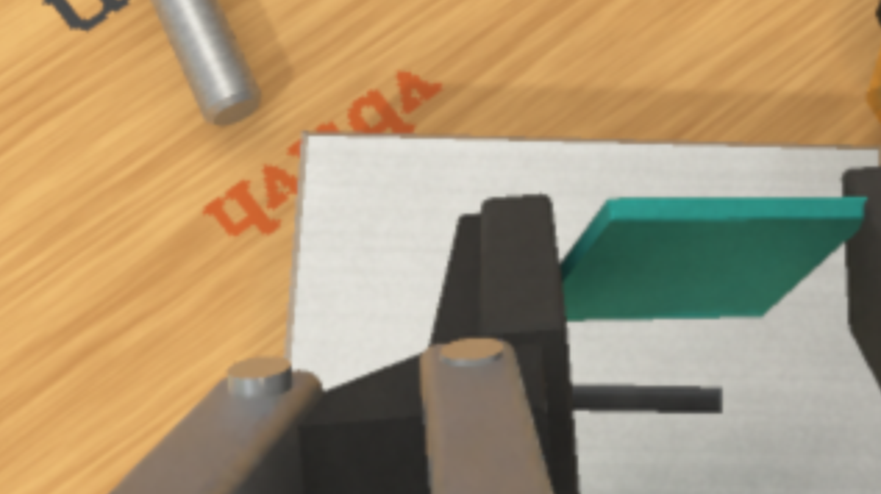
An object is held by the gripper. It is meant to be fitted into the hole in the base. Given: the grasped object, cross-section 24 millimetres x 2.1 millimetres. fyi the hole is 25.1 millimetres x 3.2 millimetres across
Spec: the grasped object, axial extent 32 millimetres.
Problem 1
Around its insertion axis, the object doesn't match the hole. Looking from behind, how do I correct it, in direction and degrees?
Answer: Clockwise by 5.9°

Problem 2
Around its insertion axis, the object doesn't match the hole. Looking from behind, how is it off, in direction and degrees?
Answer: Counter-clockwise by 5.9°

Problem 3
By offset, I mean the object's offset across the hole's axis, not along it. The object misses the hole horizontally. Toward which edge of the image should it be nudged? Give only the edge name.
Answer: left

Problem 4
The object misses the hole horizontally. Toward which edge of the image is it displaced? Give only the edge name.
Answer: right

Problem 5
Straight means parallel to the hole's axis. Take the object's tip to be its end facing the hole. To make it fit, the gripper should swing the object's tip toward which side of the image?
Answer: Right

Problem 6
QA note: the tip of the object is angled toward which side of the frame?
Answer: Left
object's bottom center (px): (647, 310)
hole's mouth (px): (613, 398)
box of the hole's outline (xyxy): [504, 382, 722, 414]
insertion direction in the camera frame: [-0.05, 0.41, 0.91]
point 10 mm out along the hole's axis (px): (617, 376)
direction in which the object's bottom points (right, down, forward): [-0.25, 0.40, 0.88]

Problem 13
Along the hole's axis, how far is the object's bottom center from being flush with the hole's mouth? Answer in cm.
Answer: Unclear when looking along the axis: about 2.3 to 4.9 cm. A side view would settle it.
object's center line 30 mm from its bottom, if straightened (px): (665, 215)
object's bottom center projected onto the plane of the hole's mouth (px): (632, 390)
